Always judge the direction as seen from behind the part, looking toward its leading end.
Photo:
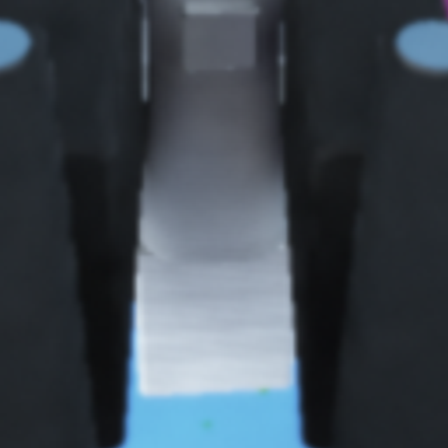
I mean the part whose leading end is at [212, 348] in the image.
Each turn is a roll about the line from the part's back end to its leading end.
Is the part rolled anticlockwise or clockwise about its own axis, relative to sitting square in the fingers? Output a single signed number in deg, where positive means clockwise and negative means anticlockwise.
-4
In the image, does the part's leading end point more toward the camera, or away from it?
away
